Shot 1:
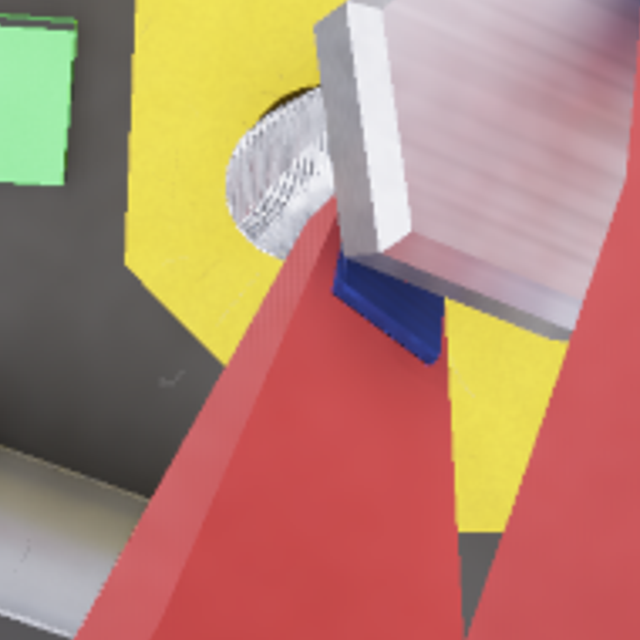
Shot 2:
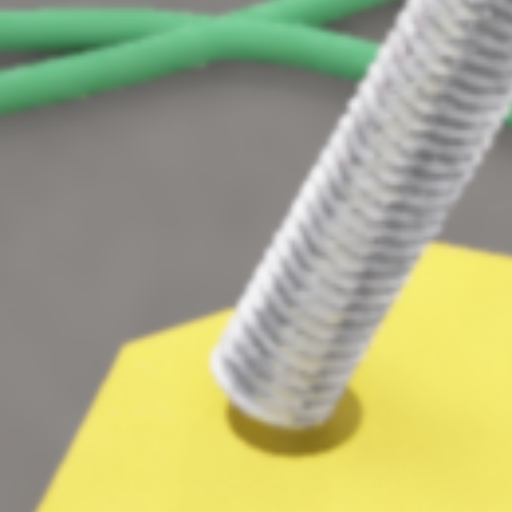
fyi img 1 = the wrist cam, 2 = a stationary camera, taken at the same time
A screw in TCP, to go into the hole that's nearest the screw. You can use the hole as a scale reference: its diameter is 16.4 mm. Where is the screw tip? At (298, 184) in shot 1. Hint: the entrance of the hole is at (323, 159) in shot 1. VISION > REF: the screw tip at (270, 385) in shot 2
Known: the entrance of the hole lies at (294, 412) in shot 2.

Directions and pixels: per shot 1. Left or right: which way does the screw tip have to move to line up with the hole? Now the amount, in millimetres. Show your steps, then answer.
Leading end at (298, 184), hole at (323, 159)
Gap along the axis ≈ 3.1 mm
Pushed straight in, it lands at (298, 175)
Its miss has a component of 24.4 px left
Scale that way ≈ 9.51 px/mm
Offset = 24.4 / 9.51 = 2.6 mm
So: Right, 2.6 mm

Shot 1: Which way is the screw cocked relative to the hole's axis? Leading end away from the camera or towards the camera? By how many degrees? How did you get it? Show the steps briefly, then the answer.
Leading end at (298, 184)
50 mm back along its center line: (413, 147)
If it were straight, that would be at (288, 389)
The difference has a component of 222.6 px towards the camera
At about 12.29 px/mm, that's 222.6 / 12.29 = 18.1 mm
Its tail end leans asin(18.1 / 50) = 21° that way, so its leading end points away from the camera
So: Away, 21°

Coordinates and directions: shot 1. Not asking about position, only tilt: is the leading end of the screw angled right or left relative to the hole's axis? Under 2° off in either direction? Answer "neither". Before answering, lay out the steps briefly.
Leading end at (298, 184)
50 mm back along its center line: (413, 147)
If it were straight, that would be at (288, 389)
The difference has a component of 118.9 px right
At about 12.89 px/mm, that's 118.9 / 12.89 = 9.2 mm
Its tail end leans asin(9.2 / 50) = 11° that way, so its leading end points left
So: Left

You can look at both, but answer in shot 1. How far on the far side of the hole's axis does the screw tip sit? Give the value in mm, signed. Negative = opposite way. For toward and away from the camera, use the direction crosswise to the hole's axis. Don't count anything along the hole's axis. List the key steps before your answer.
Shot 1: leading end at (298, 184), hole at (323, 159)
Shot 2: leading end at (270, 385), hole at (294, 412)
Let g be the gap along the axis, d the offset away from shot 1's camera, and s the offset to the right in shot 1
s ≈ -2.6 mm
In shot 1 it looks 2.5 mm out along the axis: 0.3 g + 0.95 d + 0.02 s = 2.5
In shot 2 it looks 3.2 mm out along the axis: 0.76 g - 0.32 d - 0.56 s = 3.2
Solving: g = 3.0 mm, d = 1.7 mm
So: 1.7
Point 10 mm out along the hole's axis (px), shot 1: (323, 189)
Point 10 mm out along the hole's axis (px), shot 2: (294, 347)
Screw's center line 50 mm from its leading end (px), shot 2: (451, 68)
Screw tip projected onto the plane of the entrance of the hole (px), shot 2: (270, 405)

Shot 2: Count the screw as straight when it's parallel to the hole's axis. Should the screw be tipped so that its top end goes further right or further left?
left

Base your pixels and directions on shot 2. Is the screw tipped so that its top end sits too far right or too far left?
right
